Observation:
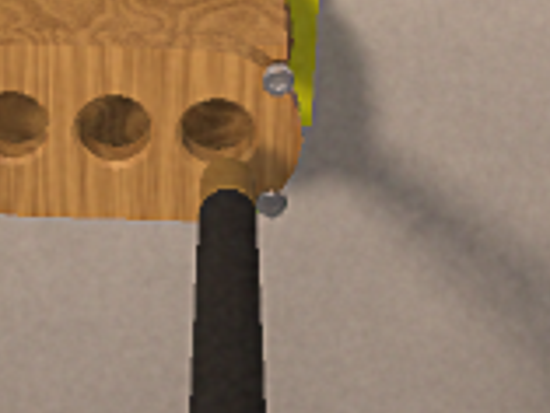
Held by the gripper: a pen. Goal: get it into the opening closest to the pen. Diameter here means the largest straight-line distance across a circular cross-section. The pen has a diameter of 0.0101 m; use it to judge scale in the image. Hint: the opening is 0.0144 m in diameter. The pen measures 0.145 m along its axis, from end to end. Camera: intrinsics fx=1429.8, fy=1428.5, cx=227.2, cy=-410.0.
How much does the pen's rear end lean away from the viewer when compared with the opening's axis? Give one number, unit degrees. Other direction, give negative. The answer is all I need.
-14

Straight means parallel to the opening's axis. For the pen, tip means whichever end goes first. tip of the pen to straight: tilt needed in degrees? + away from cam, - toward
-14°

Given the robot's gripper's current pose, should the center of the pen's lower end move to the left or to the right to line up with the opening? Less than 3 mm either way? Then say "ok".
ok

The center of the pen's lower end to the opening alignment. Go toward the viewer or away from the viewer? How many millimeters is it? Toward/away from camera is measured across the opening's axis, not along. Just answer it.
2.1 mm away

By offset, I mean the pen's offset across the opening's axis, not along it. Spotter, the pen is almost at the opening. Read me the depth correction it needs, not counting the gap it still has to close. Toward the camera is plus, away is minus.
-2.1 mm

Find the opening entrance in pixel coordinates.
(217,135)

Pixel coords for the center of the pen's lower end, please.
(227,182)

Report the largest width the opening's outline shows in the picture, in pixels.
74

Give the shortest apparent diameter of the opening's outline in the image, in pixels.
64

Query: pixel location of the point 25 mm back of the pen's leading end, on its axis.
(227,245)

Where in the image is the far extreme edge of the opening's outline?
(217,167)

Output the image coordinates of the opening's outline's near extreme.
(217,102)

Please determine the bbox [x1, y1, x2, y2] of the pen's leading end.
[205, 160, 249, 204]

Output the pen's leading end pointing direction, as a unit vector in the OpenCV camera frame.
[0.00, 0.00, 1.00]

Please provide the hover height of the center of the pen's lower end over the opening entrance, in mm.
17.3

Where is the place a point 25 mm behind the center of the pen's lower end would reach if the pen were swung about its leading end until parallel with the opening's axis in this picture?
(228,279)

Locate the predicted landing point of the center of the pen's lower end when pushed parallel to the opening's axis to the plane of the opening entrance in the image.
(227,125)
